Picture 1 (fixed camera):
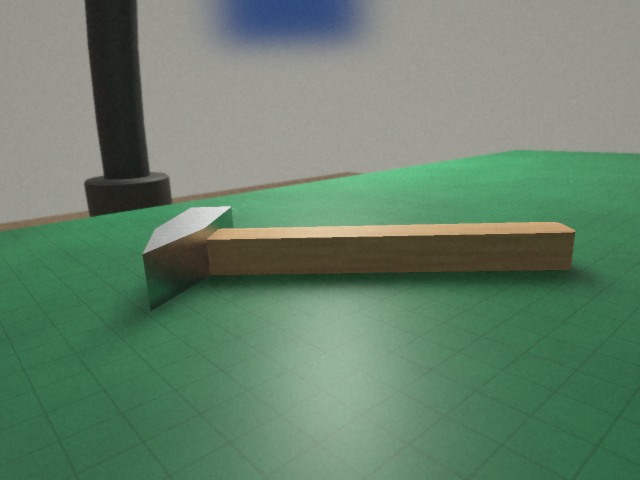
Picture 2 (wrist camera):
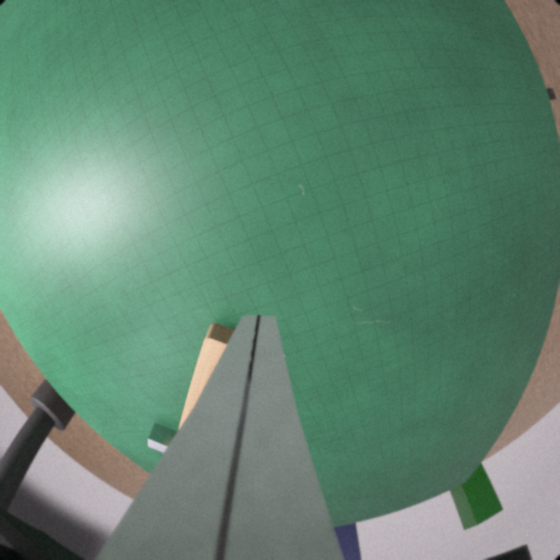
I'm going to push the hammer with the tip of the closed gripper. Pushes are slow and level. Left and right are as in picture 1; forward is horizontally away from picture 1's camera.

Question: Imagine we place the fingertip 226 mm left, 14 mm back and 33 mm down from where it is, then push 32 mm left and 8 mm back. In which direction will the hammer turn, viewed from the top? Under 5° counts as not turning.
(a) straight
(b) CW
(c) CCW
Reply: b
